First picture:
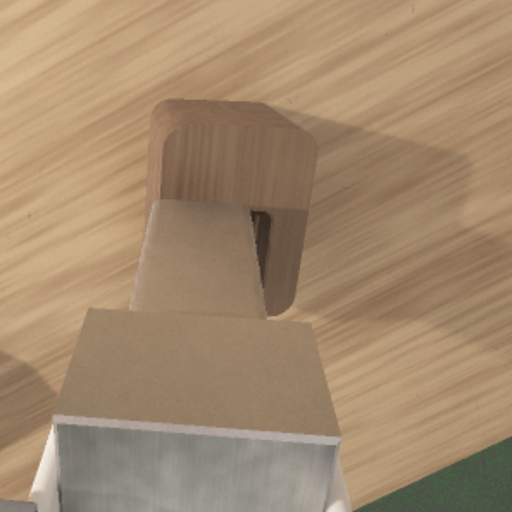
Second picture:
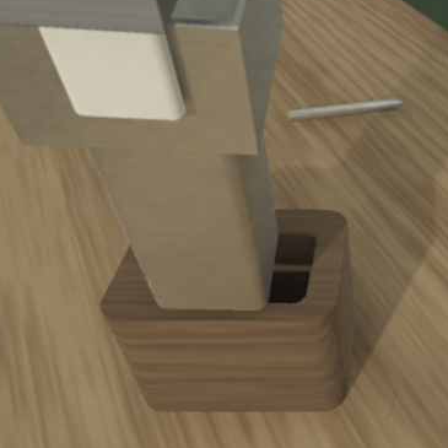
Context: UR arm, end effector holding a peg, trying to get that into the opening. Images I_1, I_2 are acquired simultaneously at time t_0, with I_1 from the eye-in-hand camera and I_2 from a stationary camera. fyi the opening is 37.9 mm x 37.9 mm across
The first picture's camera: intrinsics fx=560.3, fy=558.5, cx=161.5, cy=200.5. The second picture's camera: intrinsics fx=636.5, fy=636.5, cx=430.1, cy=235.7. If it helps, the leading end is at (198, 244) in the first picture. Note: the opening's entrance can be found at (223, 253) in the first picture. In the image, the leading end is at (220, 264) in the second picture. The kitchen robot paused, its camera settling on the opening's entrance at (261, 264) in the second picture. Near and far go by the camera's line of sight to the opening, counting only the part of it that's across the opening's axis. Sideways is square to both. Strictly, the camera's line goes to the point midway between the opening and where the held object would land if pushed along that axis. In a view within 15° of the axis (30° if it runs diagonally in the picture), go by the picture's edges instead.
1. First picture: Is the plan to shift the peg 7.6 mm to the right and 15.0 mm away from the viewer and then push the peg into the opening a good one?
Not yet. Swing the peg's back end 11.3 degrees to the right, pivoting on its leading end. Then make that move, and guide it straight in.
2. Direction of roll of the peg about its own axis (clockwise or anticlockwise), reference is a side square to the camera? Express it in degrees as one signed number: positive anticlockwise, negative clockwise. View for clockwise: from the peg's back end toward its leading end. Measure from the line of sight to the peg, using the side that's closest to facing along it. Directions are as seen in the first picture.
-1.1
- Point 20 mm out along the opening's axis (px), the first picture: (234, 276)
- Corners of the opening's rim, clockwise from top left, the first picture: (181, 210), (273, 212), (262, 293), (175, 293)
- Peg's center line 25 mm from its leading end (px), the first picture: (197, 279)
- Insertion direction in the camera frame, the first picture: [-0.11, -0.35, 0.93]
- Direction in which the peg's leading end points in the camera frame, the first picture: [0.08, -0.41, 0.91]
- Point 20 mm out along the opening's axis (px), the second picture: (252, 225)
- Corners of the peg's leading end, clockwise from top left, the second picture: (177, 222), (279, 225), (267, 310), (153, 308)
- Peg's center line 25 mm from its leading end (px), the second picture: (207, 219)
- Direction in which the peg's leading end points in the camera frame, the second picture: [-0.09, 0.62, 0.78]
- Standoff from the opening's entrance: 13.1 mm
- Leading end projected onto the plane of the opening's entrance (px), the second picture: (227, 290)
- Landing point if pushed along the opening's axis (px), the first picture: (193, 231)
